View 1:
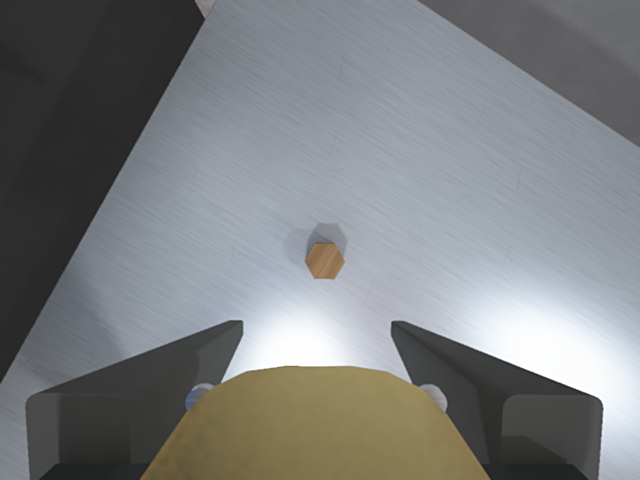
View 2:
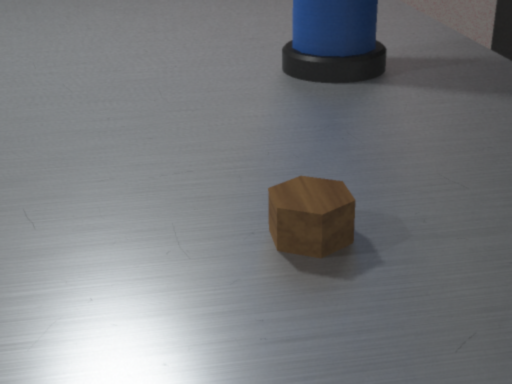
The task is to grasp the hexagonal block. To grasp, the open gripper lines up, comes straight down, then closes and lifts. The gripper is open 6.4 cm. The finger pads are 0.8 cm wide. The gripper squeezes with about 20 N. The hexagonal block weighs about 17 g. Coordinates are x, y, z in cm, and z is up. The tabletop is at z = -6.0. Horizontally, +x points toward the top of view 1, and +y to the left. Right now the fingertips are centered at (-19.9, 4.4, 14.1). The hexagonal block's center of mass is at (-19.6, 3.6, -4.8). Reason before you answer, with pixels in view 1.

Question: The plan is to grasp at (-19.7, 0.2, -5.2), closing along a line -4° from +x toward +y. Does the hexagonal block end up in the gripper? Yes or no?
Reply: Open fingertips: (353, 288) and (357, 232)
Their height above the table: 0.8 cm
Way in: clear.
Between the pads: nothing. They close 0.9 cm to the side of it.
Answer: No
